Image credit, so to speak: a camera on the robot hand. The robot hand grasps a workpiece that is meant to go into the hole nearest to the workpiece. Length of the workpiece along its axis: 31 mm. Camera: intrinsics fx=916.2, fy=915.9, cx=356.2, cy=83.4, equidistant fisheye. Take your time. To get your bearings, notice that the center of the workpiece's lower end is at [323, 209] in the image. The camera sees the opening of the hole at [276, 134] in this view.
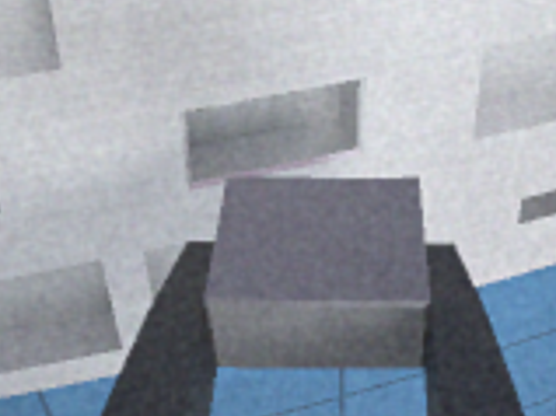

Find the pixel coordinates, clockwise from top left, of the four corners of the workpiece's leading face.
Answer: [231, 177], [414, 178], [412, 239], [237, 238]
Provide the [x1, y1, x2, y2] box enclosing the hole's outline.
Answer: [185, 82, 361, 185]
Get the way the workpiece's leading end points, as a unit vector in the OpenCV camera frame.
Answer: [0.00, -0.52, 0.85]
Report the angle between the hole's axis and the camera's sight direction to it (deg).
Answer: 40
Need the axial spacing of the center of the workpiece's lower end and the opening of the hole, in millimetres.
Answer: 24.4
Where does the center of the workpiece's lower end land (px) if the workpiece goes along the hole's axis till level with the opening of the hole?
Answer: [284, 128]
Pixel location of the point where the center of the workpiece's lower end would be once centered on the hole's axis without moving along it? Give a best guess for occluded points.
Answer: [315, 216]
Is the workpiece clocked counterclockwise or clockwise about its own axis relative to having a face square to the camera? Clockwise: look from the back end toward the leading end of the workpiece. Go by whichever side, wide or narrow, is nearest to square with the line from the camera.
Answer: Counterclockwise
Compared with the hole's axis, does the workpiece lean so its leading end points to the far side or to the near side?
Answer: Far side
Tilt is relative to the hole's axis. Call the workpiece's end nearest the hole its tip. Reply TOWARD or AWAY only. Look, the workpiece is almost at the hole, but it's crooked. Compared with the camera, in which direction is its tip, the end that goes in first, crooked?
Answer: AWAY
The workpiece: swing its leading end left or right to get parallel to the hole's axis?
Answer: Left
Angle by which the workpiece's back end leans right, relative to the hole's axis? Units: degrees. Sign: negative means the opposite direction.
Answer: -18
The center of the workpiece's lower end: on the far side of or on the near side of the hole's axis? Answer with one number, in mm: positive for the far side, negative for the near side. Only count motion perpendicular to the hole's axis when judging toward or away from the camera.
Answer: -0.6
